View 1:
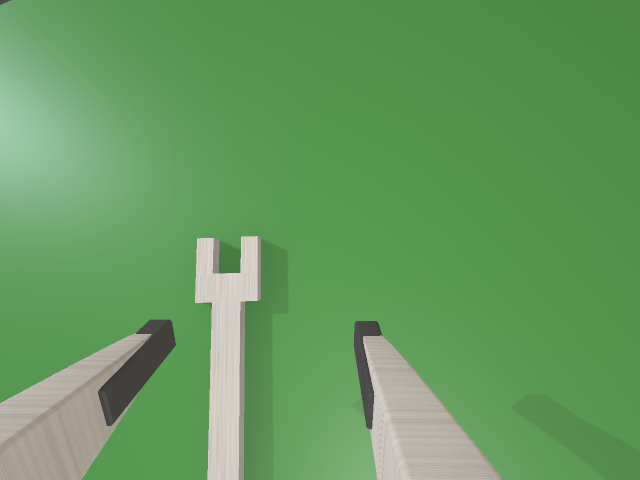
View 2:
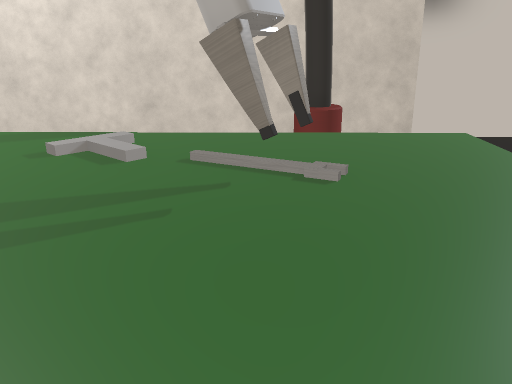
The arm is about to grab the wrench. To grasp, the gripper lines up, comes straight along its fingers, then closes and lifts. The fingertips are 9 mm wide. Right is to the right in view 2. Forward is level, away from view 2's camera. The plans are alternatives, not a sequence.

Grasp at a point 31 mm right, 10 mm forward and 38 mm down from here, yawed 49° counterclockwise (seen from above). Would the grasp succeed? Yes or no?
No

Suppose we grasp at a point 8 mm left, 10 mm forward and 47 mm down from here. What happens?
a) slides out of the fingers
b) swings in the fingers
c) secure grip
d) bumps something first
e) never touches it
d
